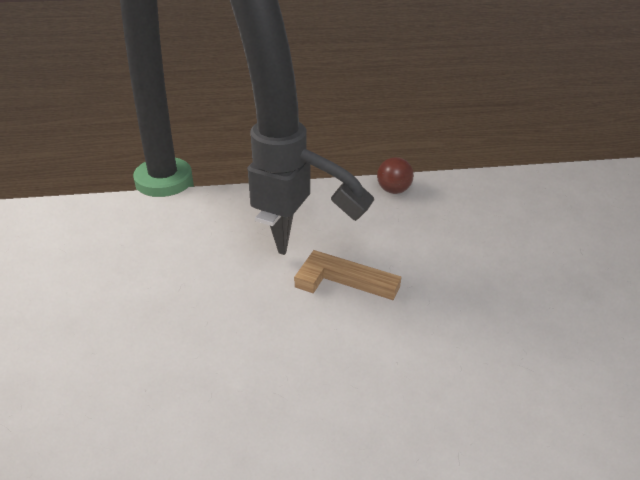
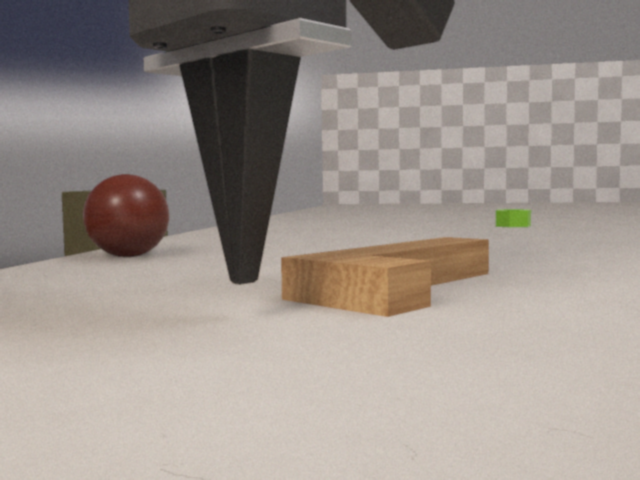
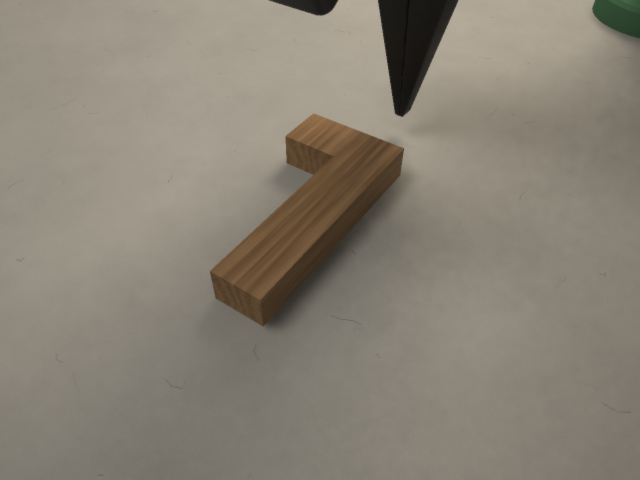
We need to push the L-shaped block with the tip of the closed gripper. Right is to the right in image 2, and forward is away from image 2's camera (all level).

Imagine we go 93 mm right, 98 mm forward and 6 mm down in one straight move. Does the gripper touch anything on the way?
Yes.
